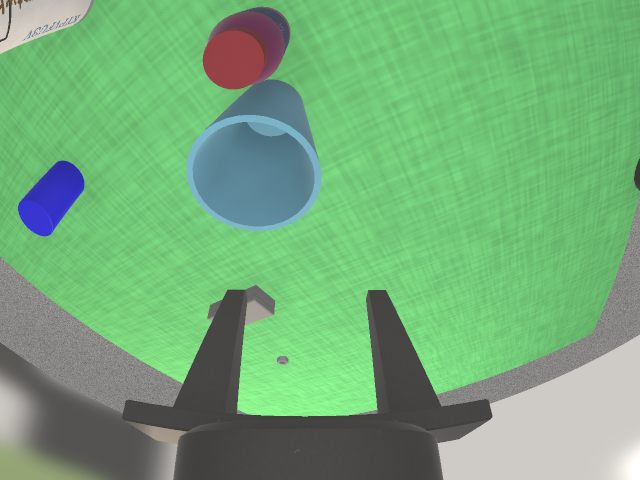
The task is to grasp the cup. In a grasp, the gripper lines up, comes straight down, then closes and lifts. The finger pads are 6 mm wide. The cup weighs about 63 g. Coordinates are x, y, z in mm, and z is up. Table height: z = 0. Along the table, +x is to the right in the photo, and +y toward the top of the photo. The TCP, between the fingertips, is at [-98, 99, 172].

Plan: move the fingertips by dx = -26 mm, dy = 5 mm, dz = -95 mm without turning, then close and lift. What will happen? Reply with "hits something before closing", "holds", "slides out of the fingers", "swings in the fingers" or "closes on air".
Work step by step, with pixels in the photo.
Open fingertips: [224, 153] and [298, 152]
Their height above the table: 77 mm
Way in: a finger hits the cup at [312, 167].
Answer: hits something before closing

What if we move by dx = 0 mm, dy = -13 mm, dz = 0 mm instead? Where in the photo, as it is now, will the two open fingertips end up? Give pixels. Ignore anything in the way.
[252, 315] and [363, 315]

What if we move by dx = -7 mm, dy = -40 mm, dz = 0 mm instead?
[245, 347] and [340, 348]

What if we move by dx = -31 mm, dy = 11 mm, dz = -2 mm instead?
[157, 267] and [275, 270]
